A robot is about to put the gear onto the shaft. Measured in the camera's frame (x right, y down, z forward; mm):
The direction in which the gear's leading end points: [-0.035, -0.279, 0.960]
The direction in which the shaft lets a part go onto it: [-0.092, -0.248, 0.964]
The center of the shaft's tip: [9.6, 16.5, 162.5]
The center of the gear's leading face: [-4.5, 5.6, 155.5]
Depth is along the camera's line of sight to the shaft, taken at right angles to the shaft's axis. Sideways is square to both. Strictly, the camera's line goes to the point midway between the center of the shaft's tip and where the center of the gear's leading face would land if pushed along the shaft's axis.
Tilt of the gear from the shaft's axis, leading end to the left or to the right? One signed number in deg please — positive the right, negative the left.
+4

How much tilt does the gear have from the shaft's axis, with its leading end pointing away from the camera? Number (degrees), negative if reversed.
-1

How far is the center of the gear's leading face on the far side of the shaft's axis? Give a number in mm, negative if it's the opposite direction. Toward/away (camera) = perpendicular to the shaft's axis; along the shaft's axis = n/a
-16

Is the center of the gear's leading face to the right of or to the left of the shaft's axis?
Left
